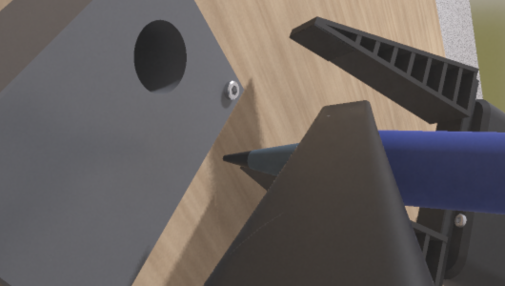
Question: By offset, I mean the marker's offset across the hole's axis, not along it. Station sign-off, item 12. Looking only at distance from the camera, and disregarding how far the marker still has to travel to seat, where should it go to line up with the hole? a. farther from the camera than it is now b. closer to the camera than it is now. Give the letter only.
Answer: b
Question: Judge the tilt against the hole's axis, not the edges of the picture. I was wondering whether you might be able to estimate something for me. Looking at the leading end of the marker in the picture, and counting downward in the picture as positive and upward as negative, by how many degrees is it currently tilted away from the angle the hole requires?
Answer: +2°
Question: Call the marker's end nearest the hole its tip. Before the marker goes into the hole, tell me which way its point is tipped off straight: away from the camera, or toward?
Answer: Away
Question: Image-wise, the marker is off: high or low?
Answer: Low
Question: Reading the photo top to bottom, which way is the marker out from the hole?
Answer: Toward the bottom
